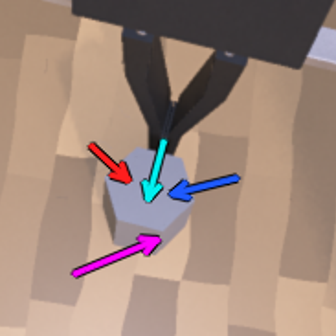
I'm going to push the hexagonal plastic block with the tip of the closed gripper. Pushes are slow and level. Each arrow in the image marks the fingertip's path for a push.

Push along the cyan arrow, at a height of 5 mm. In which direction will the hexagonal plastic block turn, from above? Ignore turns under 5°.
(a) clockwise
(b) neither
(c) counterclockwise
b
